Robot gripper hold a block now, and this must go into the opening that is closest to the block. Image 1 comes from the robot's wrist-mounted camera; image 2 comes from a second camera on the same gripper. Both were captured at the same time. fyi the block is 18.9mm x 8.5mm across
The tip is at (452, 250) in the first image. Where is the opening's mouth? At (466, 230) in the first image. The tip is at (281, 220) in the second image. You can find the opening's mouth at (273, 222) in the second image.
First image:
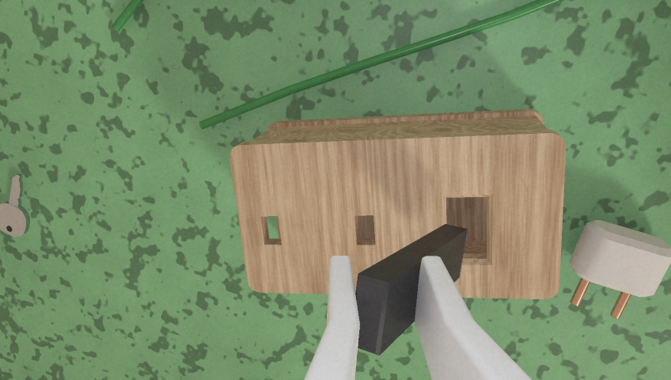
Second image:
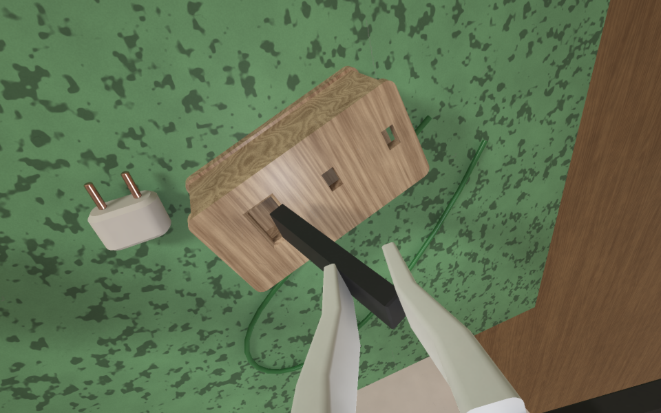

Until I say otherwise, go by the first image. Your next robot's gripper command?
Swing the block's rear end 15° right and 13° farther from the camera, pivoting on its tip. Turn it 8° counterclockwise, as seen from its rear end. Shift the block 5.6 mm right and 3.8 mm closer to the camera. Then slide it straight in.
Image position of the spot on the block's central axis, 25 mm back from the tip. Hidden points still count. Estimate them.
(433, 265)
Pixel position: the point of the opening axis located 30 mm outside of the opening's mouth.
(470, 263)
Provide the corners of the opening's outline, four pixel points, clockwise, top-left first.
(446, 199), (487, 198), (487, 260), (447, 260)
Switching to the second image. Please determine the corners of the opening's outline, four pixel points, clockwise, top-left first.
(247, 214), (271, 197), (297, 228), (274, 244)
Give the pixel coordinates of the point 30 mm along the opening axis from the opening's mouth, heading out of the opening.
(287, 252)
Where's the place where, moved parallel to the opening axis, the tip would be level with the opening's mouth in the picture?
(277, 211)
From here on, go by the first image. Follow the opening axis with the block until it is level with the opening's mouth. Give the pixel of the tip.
(452, 239)
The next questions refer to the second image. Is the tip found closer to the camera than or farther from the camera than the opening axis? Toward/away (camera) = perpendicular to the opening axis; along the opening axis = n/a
closer
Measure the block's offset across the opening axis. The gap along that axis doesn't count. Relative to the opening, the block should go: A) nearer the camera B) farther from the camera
B
